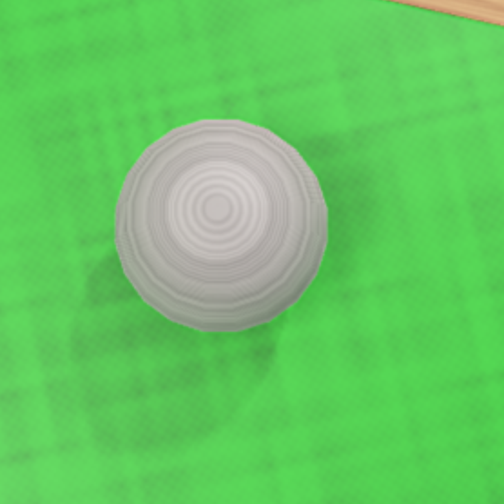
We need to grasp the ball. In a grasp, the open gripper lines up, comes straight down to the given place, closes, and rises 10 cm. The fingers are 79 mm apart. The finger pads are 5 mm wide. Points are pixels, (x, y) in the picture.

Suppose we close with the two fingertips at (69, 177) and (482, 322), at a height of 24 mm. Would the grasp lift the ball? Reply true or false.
true
